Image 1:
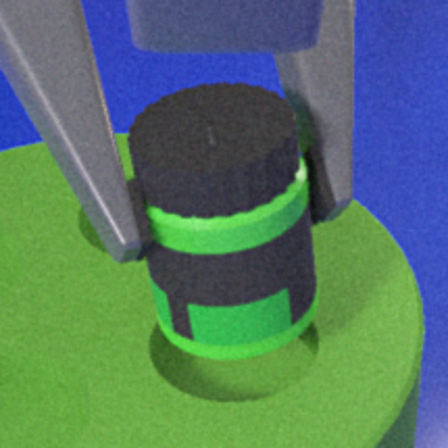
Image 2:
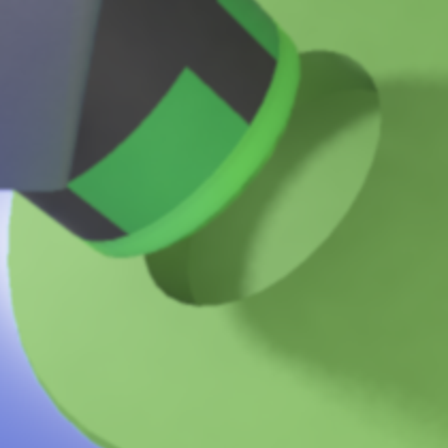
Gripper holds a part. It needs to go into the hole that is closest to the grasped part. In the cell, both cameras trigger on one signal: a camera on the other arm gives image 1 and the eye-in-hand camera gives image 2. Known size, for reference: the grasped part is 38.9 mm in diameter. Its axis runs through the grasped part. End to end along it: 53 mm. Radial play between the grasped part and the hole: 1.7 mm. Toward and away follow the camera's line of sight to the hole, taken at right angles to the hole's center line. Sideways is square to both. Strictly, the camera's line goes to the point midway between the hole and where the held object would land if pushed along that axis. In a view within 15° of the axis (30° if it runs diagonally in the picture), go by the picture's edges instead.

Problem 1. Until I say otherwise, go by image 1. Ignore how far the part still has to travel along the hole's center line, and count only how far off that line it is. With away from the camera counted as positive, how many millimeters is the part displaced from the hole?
-1.1 mm

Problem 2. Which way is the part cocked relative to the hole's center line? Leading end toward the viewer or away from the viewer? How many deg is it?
Toward, 1°

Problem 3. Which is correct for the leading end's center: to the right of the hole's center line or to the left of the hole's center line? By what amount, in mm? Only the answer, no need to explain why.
Right, 1.5 mm
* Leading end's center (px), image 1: (238, 310)
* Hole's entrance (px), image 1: (233, 342)
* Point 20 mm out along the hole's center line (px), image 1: (231, 279)
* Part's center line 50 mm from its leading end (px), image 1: (212, 136)
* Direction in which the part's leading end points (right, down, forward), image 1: [0.12, 0.79, 0.59]
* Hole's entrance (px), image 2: (248, 175)
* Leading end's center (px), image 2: (189, 148)
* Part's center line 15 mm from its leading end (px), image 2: (115, 83)
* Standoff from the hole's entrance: 11.1 mm
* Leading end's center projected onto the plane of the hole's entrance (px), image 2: (241, 186)
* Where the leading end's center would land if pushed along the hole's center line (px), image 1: (239, 344)
